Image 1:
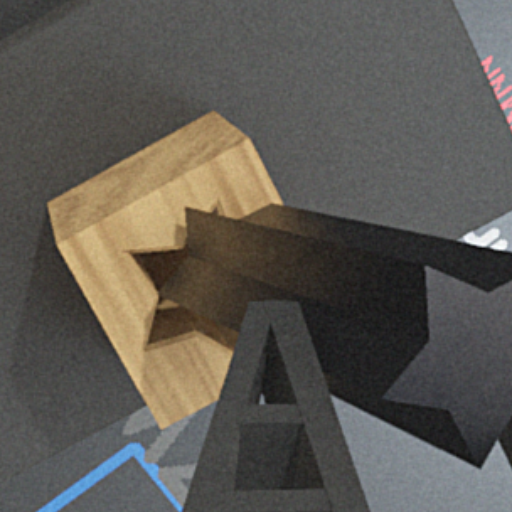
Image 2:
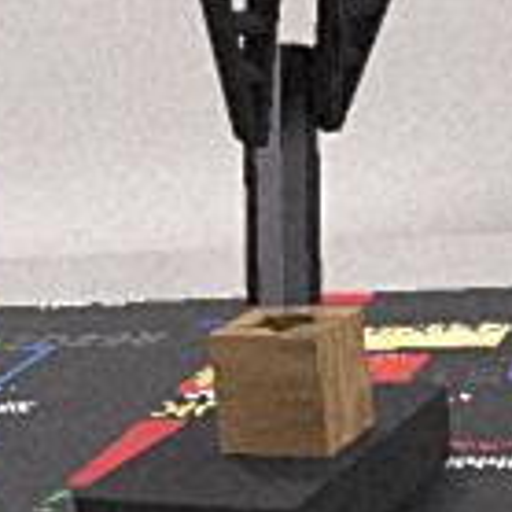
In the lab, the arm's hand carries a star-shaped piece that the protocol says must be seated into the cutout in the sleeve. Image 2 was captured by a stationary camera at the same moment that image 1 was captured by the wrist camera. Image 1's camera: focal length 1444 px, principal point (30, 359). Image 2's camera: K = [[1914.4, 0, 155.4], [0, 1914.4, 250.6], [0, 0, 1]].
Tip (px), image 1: (227, 267)
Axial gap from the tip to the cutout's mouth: 0.0028 m
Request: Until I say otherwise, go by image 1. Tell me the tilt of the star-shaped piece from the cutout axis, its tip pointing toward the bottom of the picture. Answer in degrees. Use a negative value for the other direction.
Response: +6
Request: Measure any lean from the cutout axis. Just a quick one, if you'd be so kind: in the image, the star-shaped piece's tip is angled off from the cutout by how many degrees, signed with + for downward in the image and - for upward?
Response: +6°
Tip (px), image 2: (283, 305)
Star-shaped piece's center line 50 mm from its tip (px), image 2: (279, 80)
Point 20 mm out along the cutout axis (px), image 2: (275, 232)
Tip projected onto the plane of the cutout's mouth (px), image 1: (223, 262)
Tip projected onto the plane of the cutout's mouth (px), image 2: (285, 317)
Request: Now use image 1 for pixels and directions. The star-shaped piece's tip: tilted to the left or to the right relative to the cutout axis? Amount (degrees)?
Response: Left, 10°
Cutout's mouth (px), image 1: (204, 288)
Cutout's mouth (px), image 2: (285, 321)
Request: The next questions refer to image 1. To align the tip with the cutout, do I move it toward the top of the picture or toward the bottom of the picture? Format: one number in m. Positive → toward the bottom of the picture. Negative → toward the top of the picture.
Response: +0.0031
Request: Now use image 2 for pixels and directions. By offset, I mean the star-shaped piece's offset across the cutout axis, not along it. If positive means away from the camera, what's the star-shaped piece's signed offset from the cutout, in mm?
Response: +3.8 mm
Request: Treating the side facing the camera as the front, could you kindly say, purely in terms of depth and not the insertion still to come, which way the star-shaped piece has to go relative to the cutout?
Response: Toward the front
